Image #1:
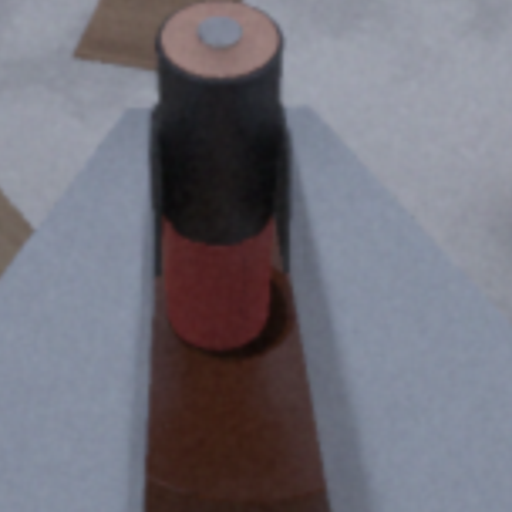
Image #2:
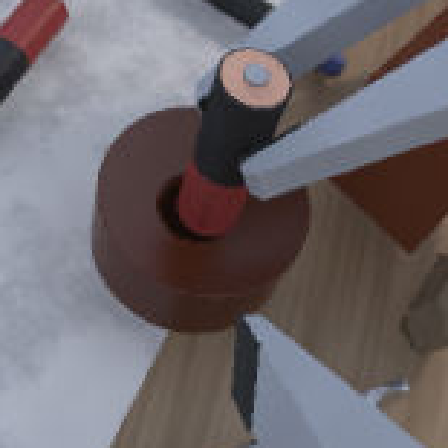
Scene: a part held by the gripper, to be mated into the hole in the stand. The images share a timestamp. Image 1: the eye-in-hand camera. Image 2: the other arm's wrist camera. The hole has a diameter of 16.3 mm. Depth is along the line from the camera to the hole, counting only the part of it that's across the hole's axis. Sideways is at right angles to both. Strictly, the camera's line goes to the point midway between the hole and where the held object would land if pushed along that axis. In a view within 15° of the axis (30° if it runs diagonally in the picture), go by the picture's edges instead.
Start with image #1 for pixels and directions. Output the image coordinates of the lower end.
(217, 308)
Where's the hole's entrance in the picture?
(231, 305)
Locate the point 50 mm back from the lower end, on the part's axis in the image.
(219, 37)
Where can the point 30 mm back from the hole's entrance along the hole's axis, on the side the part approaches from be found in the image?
(234, 162)
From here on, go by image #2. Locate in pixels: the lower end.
(207, 208)
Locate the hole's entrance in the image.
(196, 207)
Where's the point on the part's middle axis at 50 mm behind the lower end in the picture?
(255, 77)
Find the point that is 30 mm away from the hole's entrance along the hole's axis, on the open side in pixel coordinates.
(221, 136)
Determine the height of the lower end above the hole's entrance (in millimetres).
2 mm
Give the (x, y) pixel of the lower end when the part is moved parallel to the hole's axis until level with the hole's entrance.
(206, 211)
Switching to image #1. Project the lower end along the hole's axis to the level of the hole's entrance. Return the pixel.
(217, 314)
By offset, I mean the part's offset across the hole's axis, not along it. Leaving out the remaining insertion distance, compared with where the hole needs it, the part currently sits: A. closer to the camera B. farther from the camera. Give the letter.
A
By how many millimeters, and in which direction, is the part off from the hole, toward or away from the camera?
2 mm toward the camera
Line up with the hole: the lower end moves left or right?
Right
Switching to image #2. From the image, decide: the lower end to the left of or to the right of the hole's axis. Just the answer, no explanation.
Right
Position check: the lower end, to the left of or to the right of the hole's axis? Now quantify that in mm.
Right, 3 mm
